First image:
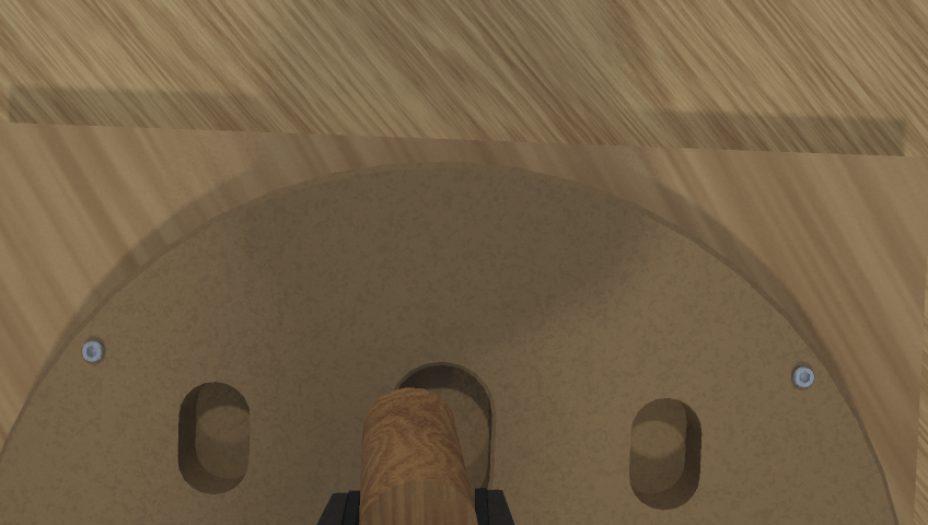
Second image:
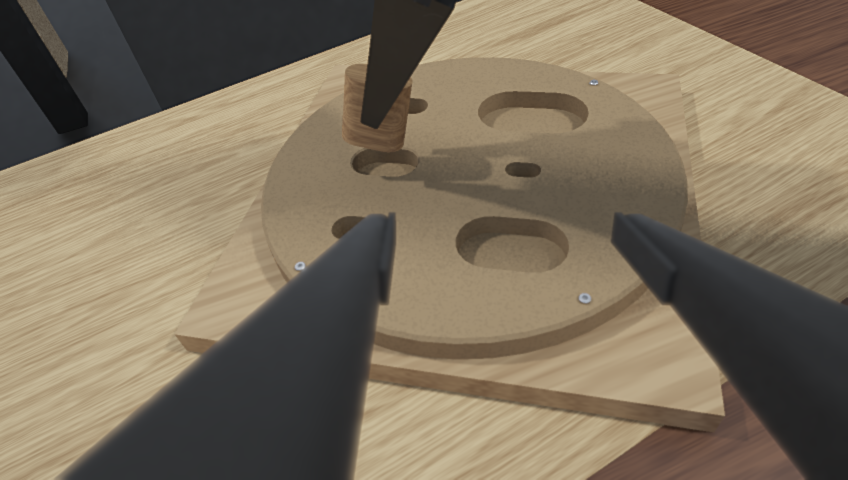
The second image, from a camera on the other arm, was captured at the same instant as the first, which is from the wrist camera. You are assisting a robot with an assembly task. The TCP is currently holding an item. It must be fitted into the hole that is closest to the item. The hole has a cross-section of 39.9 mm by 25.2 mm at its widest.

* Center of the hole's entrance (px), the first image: [440, 446]
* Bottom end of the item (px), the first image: [409, 461]
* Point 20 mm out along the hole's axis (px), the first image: [437, 470]
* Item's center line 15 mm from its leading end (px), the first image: [413, 498]
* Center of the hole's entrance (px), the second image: [384, 160]
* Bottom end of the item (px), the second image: [373, 138]
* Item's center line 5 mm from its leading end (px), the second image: [373, 131]
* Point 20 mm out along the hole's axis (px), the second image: [379, 133]
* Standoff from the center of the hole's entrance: 20 mm
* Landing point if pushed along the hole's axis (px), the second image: [378, 167]
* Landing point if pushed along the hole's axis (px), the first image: [415, 437]
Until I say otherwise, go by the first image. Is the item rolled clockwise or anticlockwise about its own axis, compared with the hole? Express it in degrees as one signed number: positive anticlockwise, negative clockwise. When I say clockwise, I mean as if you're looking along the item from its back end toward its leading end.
+3.2
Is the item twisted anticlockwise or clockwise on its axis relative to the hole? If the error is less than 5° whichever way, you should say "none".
none
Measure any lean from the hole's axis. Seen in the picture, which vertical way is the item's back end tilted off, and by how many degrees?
Down, 12.7°
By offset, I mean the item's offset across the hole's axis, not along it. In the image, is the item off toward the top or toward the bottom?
Top
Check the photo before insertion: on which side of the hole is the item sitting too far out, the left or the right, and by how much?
The left, 6 mm
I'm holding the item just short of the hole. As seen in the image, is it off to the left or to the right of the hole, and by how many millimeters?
To the left, 6 mm
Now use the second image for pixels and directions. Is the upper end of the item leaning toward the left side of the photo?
No
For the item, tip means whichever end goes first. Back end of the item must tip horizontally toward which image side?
Left
